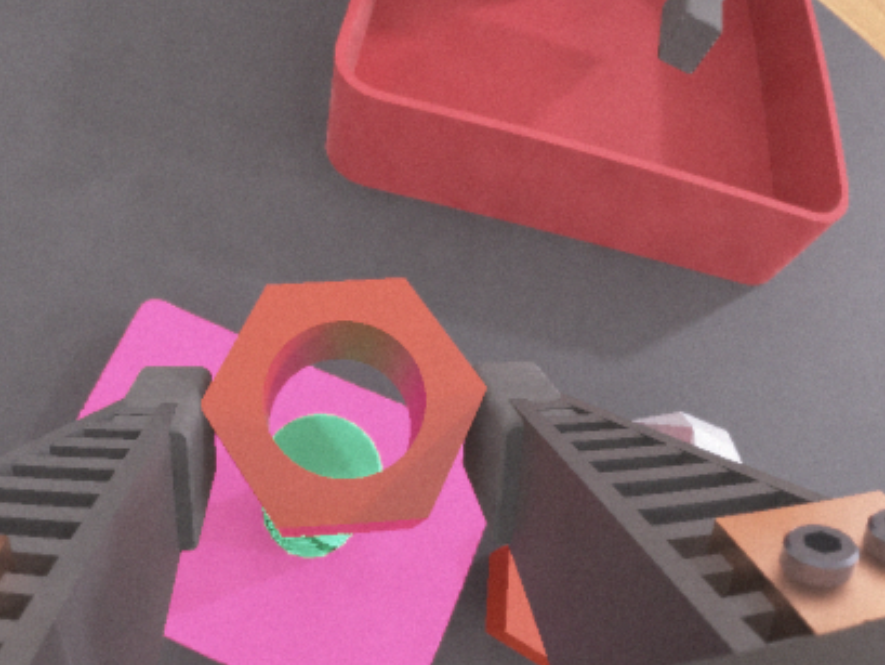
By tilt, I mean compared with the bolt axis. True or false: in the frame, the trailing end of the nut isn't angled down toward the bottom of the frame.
False
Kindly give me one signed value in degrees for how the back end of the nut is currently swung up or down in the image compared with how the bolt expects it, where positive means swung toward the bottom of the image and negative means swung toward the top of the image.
+2°
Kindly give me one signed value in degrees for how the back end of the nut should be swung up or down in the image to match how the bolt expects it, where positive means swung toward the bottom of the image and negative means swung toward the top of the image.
-2°
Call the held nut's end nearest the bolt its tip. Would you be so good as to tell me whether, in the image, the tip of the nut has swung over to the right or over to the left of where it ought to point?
It has swung 3° over to the right.
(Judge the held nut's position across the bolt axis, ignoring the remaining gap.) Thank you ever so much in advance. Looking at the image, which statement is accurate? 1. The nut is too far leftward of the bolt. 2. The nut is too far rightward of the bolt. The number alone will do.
2
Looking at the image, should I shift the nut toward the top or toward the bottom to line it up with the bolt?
Shift it toward the bottom of the image.
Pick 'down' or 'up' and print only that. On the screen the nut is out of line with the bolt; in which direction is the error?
up
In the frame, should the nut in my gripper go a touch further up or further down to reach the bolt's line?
down
